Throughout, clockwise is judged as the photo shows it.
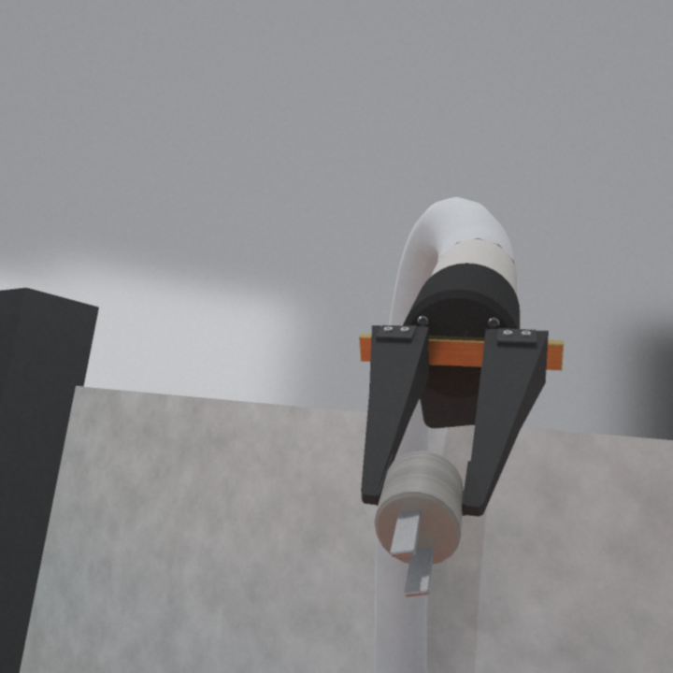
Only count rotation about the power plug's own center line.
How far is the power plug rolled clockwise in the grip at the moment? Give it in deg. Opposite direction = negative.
-15
